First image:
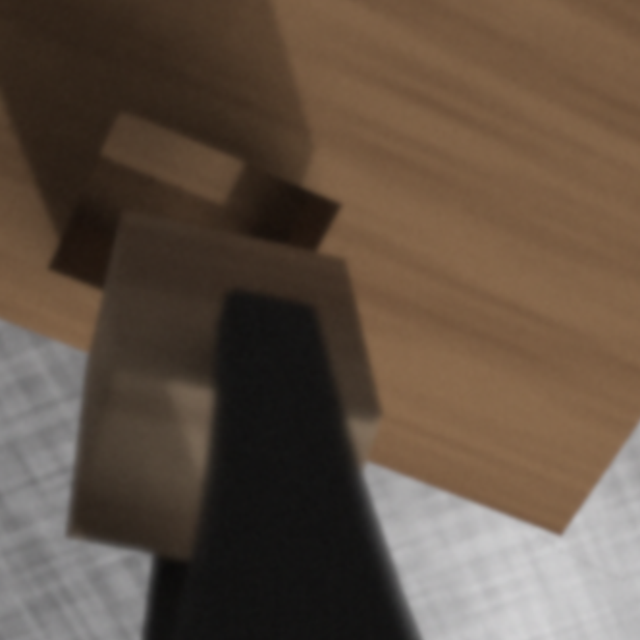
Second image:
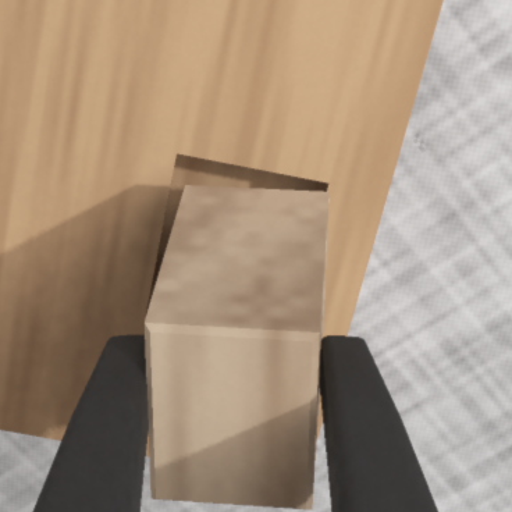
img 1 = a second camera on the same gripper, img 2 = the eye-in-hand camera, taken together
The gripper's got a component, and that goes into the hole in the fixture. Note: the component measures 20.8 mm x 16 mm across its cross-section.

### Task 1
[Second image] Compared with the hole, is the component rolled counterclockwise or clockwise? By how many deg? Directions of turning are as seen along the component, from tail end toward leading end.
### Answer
11 degrees counterclockwise
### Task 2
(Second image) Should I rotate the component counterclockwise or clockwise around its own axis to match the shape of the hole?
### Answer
Clockwise
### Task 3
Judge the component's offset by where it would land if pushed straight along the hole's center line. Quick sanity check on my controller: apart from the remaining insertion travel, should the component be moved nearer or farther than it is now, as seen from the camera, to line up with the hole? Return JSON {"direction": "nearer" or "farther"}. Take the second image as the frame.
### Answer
{"direction": "farther"}
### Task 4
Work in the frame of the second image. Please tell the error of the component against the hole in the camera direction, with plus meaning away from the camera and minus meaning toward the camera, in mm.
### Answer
-3 mm
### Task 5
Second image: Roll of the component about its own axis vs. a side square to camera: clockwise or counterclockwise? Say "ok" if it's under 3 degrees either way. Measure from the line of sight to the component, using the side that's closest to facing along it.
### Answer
Counterclockwise
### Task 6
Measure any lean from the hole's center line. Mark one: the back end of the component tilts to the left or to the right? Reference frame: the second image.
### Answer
left
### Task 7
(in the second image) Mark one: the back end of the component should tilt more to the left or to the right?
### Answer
right
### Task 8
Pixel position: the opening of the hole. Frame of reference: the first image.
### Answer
(193, 236)
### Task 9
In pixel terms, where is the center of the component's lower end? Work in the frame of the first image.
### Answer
(214, 308)
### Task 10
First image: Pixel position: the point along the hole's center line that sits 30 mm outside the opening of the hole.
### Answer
(190, 407)
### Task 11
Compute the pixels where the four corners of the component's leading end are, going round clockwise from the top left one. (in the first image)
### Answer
(128, 214), (336, 260), (295, 397), (94, 356)
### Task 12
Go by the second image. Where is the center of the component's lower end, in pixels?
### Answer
(256, 266)
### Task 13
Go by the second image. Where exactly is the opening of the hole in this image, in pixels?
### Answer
(234, 251)
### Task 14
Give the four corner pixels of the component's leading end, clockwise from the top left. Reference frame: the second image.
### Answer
(191, 187), (323, 194), (317, 341), (193, 334)
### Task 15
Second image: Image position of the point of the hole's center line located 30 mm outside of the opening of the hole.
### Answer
(221, 401)
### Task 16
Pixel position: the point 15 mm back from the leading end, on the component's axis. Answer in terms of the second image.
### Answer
(244, 339)
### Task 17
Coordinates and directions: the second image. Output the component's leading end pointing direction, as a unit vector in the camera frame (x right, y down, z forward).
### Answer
[0.10, -0.46, 0.88]
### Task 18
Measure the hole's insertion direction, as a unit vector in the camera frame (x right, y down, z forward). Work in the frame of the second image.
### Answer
[0.04, -0.46, 0.89]
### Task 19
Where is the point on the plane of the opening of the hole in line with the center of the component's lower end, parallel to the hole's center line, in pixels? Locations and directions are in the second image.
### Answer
(258, 232)
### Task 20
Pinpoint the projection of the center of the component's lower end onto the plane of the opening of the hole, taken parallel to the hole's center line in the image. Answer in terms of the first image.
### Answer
(213, 268)
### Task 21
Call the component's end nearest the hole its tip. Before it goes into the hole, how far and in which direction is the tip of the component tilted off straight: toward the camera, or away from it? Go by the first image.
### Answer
3° away from the camera
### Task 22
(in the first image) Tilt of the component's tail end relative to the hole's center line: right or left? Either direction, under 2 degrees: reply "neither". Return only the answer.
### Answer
neither
